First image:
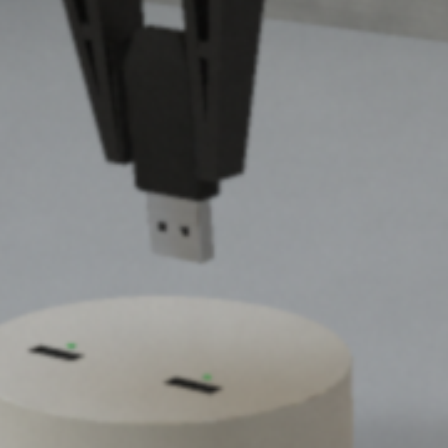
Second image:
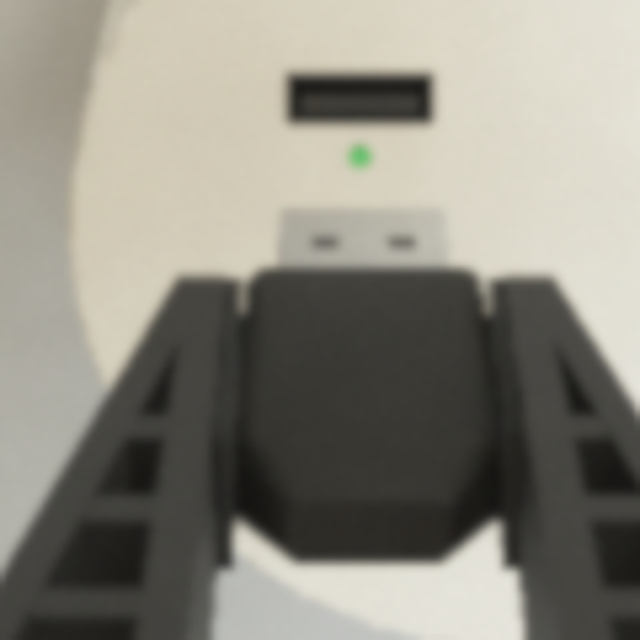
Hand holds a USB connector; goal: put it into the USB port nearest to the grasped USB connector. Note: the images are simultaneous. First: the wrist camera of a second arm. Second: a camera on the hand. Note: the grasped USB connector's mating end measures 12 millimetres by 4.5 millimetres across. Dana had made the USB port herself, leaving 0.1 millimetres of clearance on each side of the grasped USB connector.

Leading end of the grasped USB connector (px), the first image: (182, 256)
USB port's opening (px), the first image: (193, 385)
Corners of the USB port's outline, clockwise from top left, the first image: (161, 382), (175, 376), (224, 387), (211, 394)
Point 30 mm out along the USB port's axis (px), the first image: (181, 237)
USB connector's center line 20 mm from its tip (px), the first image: (174, 148)
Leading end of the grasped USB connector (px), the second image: (363, 236)
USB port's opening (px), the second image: (360, 97)
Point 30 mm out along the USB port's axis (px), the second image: (363, 258)
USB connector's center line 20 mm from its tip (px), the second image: (365, 367)
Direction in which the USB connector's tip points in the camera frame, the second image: [0.00, -0.42, 0.91]
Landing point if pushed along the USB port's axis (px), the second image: (360, 97)
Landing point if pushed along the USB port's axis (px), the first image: (193, 385)
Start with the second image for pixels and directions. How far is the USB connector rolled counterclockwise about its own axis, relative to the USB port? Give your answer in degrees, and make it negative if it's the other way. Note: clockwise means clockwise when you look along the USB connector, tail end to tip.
0
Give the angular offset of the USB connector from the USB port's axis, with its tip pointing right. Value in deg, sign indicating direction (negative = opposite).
0
